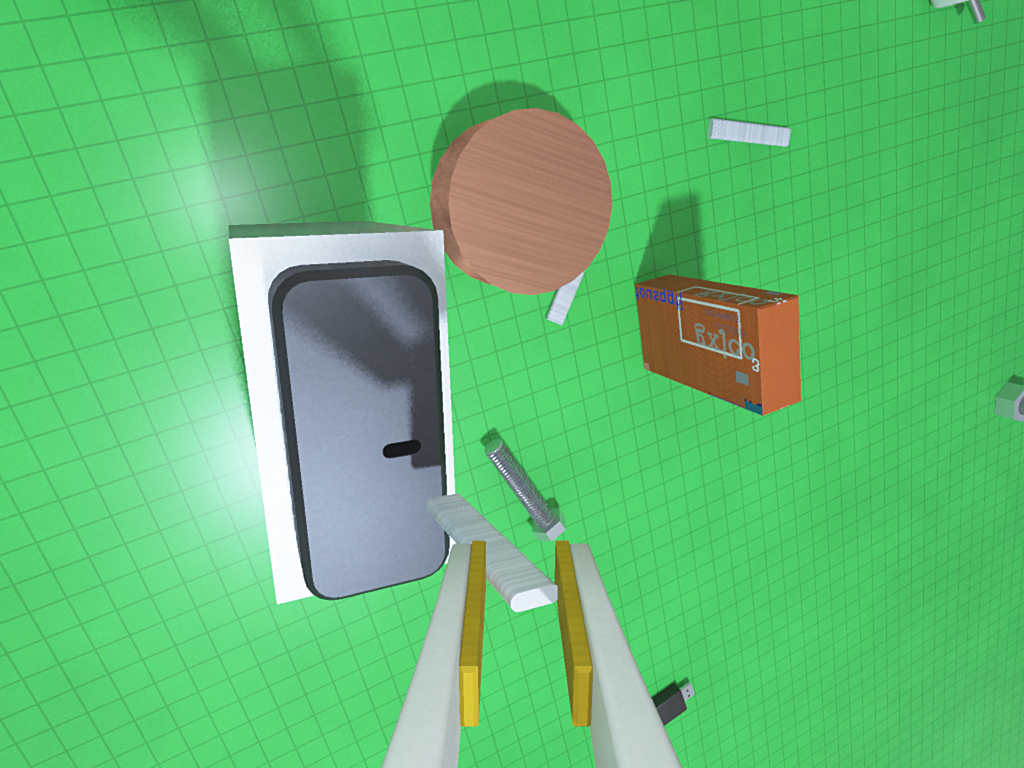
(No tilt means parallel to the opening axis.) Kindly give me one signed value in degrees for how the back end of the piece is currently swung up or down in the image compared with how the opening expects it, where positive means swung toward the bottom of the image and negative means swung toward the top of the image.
-5°
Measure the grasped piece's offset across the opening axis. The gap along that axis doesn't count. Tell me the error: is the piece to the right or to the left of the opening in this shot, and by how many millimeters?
To the right, 5.3 millimeters
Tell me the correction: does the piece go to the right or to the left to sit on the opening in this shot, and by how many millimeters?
To the left, 5.3 millimeters
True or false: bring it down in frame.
False
